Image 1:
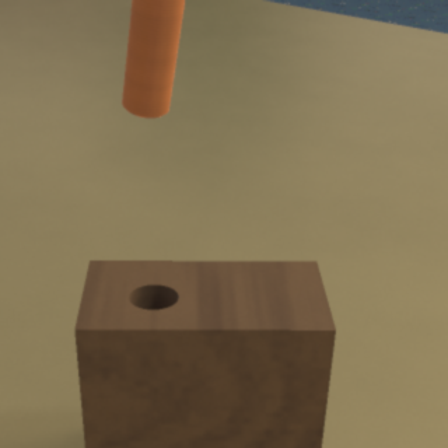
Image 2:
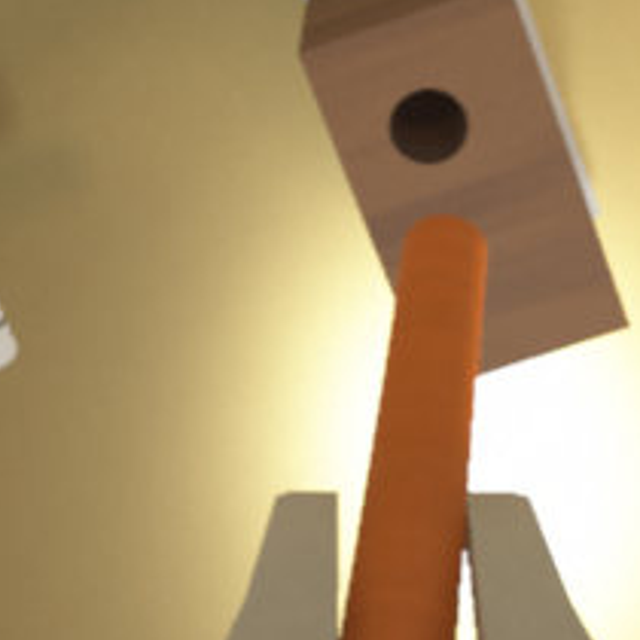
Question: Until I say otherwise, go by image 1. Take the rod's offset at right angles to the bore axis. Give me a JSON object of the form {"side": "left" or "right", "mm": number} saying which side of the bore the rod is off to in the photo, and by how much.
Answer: {"side": "left", "mm": 1}
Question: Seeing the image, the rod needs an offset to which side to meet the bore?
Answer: The right
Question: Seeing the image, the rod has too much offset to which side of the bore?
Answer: The left
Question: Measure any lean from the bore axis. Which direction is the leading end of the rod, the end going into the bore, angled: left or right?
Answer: left
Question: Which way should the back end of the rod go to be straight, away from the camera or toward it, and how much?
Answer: Away from the camera, 11 degrees.
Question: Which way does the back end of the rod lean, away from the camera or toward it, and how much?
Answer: Toward the camera, 11 degrees.
